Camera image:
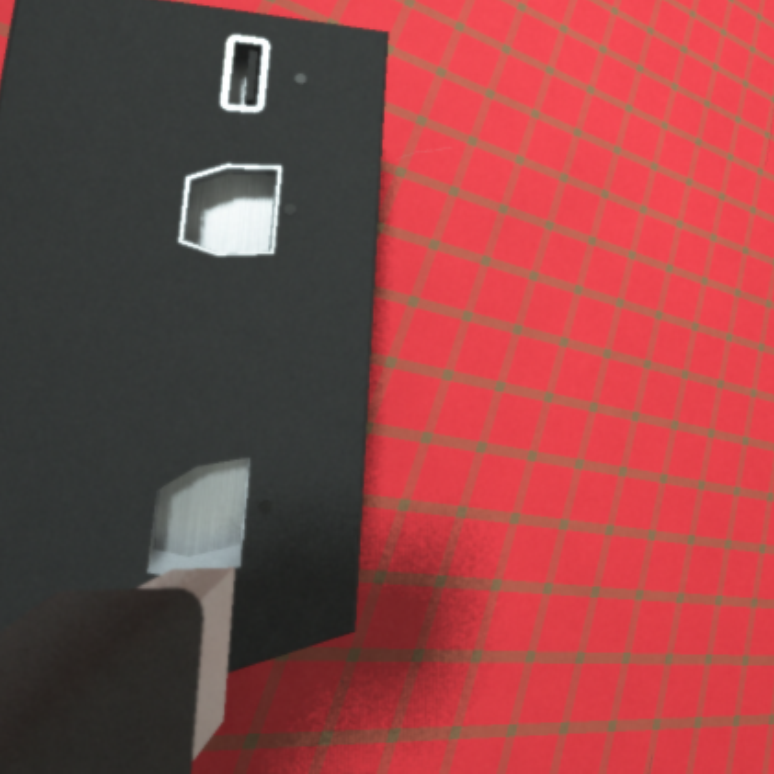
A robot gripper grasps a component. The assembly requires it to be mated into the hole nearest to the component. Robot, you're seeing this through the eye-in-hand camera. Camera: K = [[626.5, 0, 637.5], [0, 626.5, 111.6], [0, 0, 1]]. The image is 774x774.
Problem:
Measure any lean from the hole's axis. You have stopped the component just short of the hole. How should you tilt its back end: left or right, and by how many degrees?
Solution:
Right, 30°

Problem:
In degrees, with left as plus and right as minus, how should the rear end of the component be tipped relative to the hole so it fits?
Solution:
-30°

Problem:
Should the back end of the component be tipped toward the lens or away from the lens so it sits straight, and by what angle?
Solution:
Toward the lens, 5°

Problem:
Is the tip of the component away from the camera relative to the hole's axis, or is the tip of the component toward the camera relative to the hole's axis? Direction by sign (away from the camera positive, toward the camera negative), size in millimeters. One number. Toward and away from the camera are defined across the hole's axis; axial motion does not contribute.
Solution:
1.6

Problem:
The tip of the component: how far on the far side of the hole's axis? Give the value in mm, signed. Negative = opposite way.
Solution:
1.6

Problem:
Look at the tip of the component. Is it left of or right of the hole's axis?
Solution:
left

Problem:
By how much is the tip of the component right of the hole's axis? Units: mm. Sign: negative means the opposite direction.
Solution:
-0.7

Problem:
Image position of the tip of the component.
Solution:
x=177, y=643

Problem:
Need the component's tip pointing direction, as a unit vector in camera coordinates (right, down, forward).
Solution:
[-0.03, 0.14, 0.99]

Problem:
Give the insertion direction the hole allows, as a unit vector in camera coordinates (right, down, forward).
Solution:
[-0.53, 0.18, 0.83]

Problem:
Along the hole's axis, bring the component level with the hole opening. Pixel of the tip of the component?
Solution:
x=193, y=532

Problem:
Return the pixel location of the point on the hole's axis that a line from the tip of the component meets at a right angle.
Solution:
x=186, y=625

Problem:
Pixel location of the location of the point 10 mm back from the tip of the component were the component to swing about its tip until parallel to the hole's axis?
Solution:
x=170, y=693

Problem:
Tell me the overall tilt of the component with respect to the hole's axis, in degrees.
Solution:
30
